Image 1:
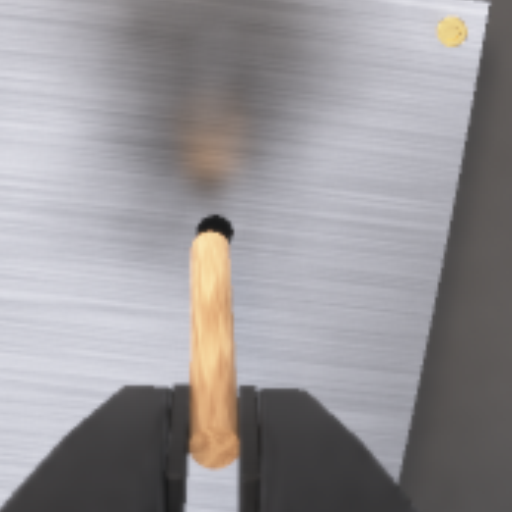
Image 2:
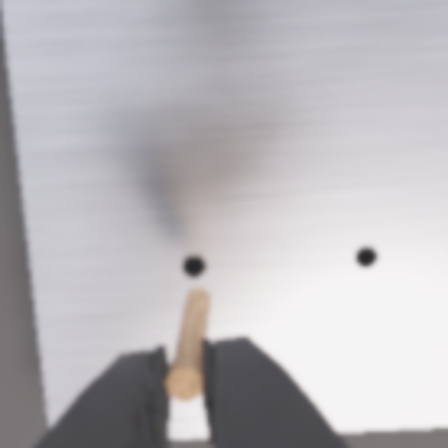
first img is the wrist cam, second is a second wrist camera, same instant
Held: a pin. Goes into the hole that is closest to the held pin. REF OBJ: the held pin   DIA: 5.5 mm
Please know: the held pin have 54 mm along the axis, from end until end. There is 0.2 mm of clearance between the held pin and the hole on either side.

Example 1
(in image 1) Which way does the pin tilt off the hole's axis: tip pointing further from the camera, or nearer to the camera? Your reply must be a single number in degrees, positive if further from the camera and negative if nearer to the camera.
-4
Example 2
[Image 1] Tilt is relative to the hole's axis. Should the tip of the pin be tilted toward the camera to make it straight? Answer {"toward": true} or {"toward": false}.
{"toward": false}
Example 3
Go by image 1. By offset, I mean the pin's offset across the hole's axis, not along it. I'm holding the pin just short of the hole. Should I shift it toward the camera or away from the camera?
I should shift it away from the camera.
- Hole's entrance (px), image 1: (214, 232)
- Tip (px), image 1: (210, 249)
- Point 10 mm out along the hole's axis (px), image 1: (214, 254)
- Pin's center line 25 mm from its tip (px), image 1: (212, 327)
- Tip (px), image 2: (198, 299)
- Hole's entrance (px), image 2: (194, 266)
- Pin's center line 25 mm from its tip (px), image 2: (193, 332)
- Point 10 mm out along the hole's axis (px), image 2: (193, 279)
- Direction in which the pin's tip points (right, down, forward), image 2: [0.05, -0.20, 0.98]
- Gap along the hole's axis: 16 mm
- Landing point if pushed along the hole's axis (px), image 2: (199, 278)
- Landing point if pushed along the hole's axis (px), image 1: (210, 215)
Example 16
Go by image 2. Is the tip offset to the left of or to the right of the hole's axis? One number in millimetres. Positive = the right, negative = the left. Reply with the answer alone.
1
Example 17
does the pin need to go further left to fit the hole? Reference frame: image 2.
yes
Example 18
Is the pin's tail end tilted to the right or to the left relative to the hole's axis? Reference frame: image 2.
Left
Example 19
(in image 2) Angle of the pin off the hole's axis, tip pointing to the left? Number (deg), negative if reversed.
-2
